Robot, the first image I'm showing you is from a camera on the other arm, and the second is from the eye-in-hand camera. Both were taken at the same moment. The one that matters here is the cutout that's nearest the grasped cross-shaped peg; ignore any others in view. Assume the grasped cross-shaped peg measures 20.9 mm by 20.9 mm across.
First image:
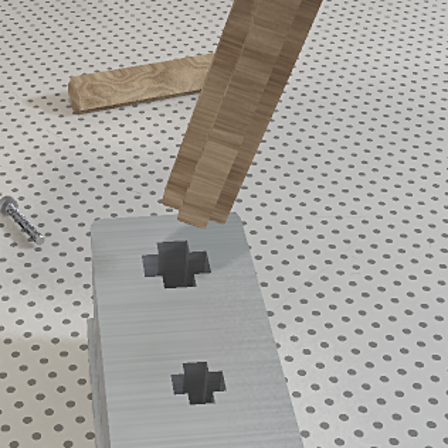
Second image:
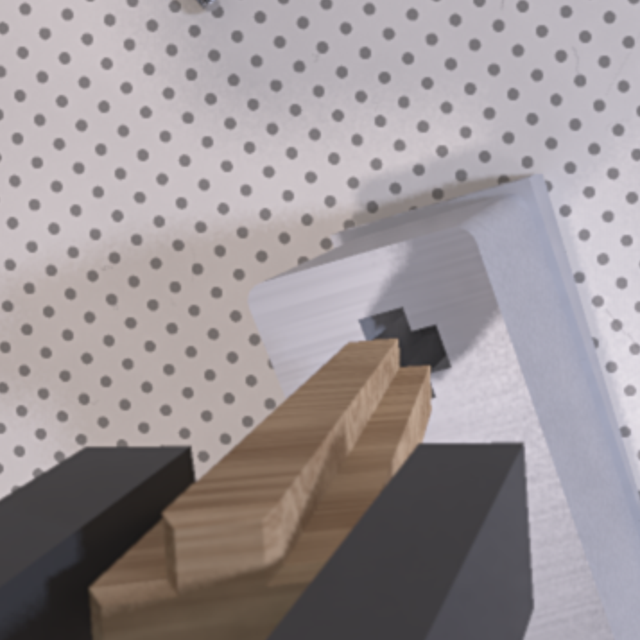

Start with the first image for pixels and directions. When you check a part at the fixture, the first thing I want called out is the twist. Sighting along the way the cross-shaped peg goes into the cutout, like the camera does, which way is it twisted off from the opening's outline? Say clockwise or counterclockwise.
clockwise
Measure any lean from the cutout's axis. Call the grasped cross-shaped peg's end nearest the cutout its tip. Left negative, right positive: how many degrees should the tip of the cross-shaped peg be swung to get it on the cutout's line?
15°
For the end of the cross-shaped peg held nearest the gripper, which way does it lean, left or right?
right
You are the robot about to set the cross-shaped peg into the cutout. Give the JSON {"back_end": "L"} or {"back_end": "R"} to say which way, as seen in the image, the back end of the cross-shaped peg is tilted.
{"back_end": "R"}
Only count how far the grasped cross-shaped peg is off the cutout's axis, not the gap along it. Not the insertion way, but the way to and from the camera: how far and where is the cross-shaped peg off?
1 mm too far from the camera
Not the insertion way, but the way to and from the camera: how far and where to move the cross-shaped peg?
1 mm closer to the camera
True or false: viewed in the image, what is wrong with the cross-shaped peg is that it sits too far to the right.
True
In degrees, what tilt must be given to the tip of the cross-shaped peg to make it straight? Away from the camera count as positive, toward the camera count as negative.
+7°
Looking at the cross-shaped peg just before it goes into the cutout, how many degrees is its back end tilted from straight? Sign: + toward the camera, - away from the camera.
-7°
